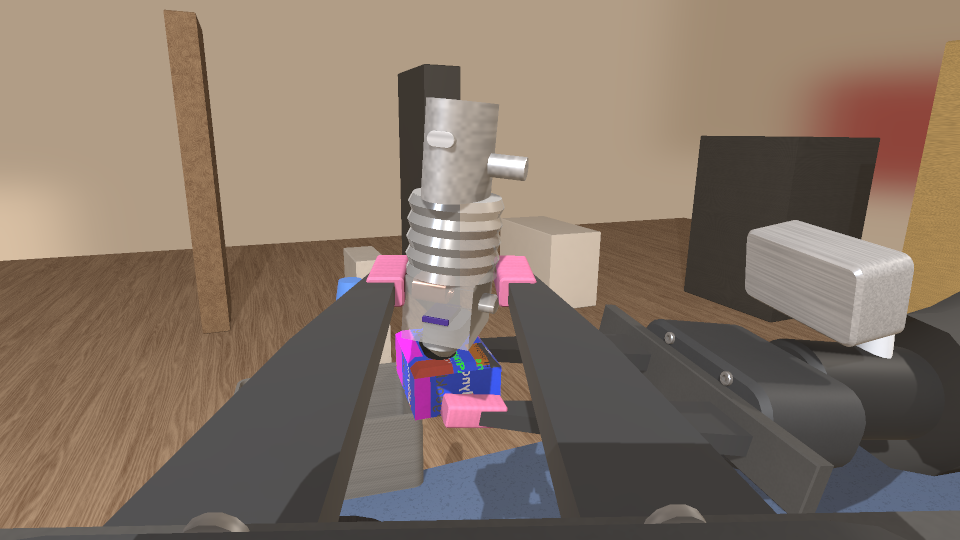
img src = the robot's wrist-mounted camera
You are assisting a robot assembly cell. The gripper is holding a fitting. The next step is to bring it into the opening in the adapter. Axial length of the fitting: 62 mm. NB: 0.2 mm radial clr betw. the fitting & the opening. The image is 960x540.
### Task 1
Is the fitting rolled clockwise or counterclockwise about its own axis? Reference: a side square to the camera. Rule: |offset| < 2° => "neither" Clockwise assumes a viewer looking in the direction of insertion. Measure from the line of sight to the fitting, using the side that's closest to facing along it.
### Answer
clockwise
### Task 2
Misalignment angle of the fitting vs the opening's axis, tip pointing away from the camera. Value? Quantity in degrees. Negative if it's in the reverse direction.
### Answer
-1
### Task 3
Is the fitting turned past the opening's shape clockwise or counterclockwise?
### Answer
clockwise
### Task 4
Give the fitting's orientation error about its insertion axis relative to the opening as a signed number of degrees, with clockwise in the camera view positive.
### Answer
33°
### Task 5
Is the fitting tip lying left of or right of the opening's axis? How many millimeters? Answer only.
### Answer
right, 2 mm
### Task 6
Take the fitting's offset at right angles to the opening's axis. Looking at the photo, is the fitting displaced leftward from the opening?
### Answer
No
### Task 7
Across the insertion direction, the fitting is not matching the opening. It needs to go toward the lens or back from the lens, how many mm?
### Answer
Back from the lens, 30 mm.
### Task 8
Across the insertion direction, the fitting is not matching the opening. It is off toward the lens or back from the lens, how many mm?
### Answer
Toward the lens, 30 mm.
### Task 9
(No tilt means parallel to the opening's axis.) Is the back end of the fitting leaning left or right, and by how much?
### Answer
Right, 4°
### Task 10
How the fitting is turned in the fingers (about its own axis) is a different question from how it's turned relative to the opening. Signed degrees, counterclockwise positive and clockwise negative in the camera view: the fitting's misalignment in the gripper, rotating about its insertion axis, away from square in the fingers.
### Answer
-17°
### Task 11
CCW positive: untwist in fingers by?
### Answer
+17°
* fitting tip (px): (445, 350)
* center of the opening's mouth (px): (437, 347)
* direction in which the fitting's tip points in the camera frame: [-0.09, 0.95, 0.29]
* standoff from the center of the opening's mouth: 14 mm
